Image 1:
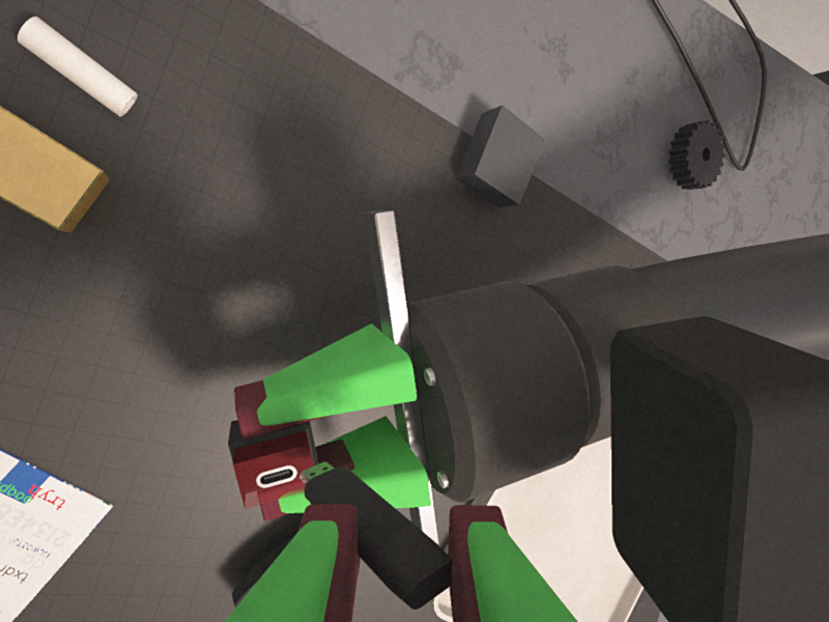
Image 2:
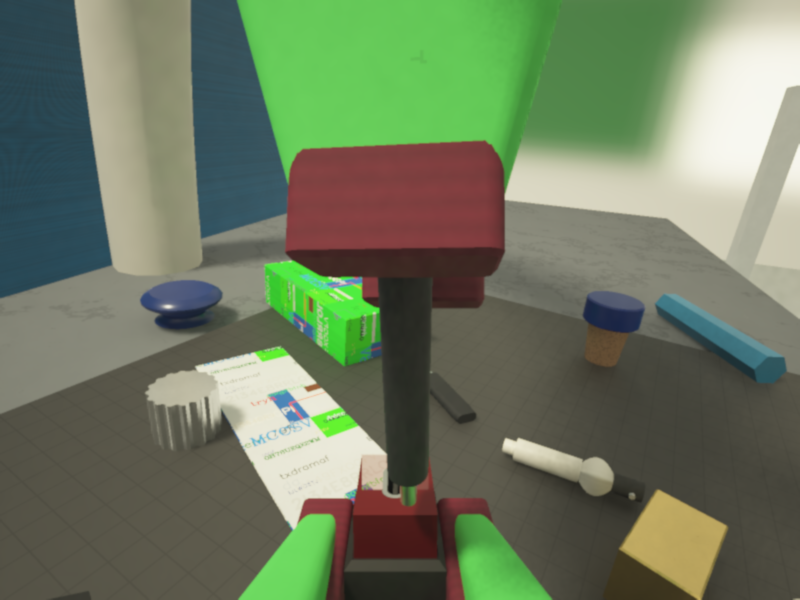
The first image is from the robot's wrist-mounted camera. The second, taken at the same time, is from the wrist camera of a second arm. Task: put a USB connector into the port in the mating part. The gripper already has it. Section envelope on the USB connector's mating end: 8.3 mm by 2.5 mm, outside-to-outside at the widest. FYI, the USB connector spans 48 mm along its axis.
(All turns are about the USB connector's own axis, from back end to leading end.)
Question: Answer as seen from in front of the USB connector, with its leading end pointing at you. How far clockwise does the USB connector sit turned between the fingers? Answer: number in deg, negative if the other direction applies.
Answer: 5
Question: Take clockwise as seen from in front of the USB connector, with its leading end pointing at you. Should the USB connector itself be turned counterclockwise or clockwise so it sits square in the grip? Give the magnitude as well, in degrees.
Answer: 5 degrees counterclockwise
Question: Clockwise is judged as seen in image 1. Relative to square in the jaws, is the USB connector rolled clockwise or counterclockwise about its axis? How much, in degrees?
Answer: 5 degrees counterclockwise
